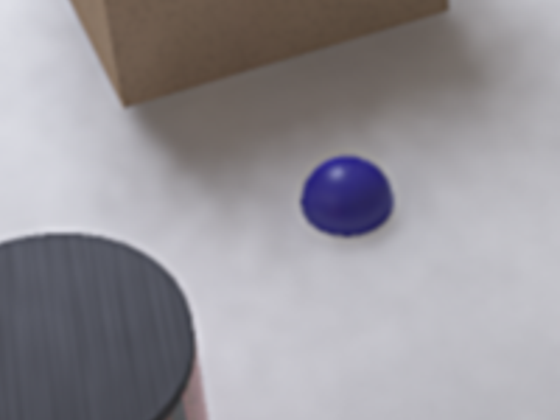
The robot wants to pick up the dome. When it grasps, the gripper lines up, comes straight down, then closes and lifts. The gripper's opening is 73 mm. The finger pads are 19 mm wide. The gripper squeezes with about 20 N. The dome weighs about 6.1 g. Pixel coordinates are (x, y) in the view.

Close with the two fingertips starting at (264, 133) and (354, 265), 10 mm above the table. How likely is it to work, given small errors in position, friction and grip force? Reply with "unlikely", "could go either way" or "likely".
could go either way
